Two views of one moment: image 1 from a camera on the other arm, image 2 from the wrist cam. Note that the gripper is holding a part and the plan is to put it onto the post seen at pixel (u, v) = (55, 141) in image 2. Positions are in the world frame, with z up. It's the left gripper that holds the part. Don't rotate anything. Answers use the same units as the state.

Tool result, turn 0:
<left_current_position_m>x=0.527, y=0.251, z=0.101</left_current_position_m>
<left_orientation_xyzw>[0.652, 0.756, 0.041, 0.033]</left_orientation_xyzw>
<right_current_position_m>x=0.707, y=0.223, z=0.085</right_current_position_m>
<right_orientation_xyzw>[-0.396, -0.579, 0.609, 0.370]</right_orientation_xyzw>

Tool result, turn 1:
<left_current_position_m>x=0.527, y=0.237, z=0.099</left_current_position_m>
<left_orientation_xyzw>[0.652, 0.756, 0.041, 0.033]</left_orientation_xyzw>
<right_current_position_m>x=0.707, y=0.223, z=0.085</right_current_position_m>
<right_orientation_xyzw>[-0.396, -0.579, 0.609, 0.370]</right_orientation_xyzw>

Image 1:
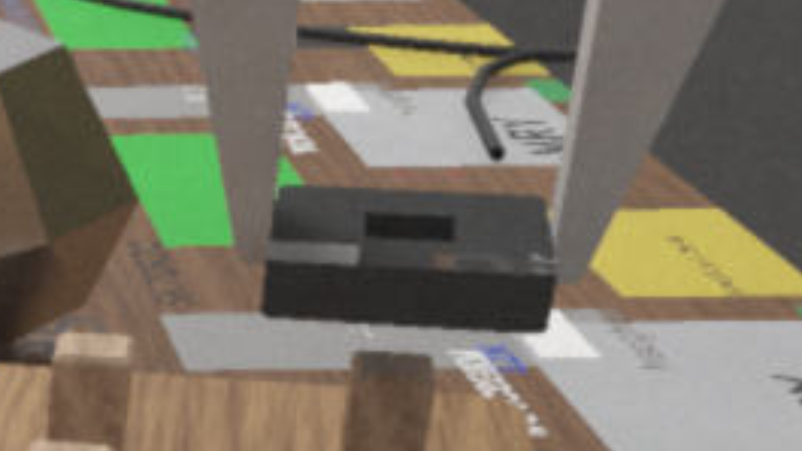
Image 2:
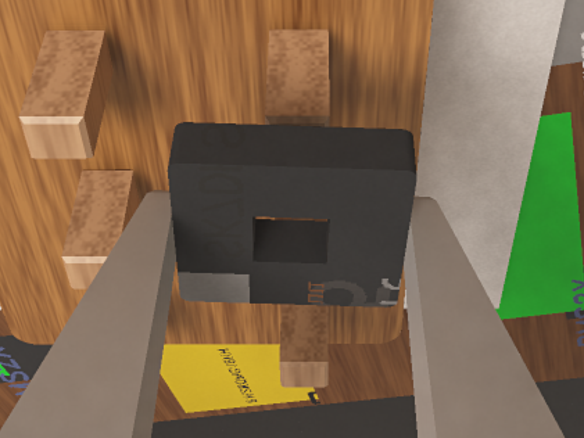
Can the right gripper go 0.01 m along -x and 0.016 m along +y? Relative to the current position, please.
x=-0.010, y=0.016, z=0.000

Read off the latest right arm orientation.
[-0.396, -0.579, 0.609, 0.370]

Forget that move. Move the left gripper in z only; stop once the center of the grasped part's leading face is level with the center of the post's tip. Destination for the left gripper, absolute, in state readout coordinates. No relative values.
x=0.527, y=0.237, z=0.090

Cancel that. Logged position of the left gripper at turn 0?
x=0.527, y=0.251, z=0.101
